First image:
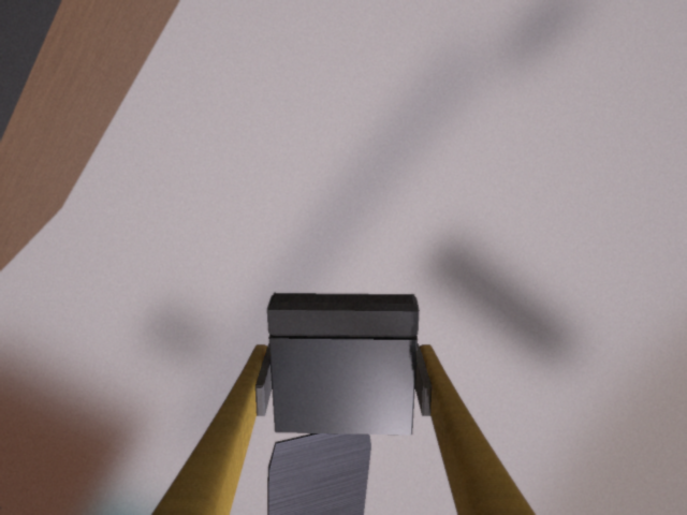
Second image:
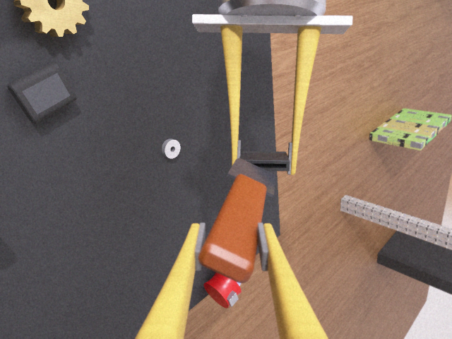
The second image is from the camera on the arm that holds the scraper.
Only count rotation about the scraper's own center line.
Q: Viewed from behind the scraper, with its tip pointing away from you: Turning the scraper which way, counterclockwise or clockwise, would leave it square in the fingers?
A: Counterclockwise
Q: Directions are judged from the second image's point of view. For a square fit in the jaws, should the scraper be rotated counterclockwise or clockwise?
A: Counterclockwise
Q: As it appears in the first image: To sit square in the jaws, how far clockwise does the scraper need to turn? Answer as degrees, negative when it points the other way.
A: 24
